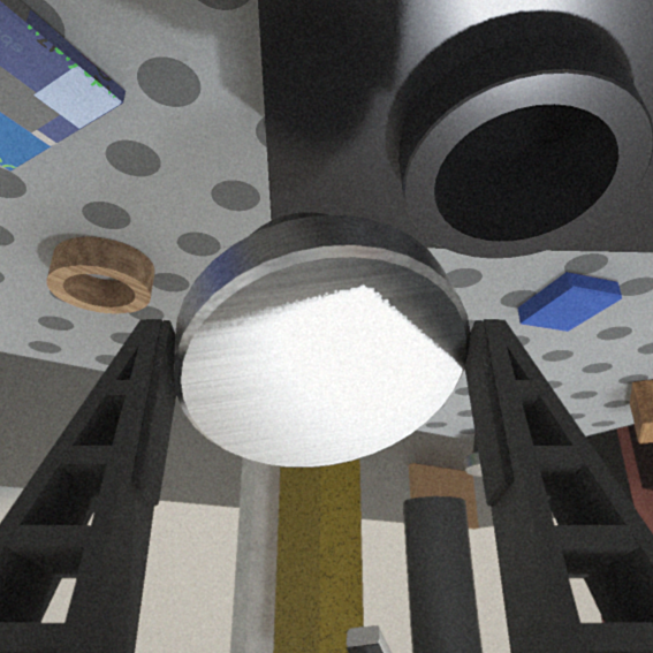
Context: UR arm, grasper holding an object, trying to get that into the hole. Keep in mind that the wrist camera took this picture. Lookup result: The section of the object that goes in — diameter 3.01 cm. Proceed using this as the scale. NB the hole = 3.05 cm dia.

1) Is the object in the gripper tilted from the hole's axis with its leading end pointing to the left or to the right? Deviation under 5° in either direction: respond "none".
Left
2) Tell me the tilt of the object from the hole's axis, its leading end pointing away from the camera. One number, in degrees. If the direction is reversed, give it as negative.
13
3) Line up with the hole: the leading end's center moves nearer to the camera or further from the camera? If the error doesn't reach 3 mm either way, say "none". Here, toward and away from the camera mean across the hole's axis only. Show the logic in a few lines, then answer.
Leading end at [302, 276], hole at [523, 181]
Gap along the axis ≈ 13.3 mm
Pushed straight in, it lands at [304, 220]
Its miss has a component of 5.9 px further from the camera
Scale that way ≈ 4.06 px/mm
Offset = 5.9 / 4.06 = 1.5 mm
Final answer: none
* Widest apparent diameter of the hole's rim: 192 px
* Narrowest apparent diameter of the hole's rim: 127 px
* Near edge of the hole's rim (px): [530, 106]
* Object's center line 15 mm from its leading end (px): [317, 332]
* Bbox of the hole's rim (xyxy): [434, 104, 618, 241]
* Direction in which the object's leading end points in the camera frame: [-0.17, -0.63, 0.76]
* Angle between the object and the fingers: 18°
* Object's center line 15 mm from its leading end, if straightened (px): [300, 350]
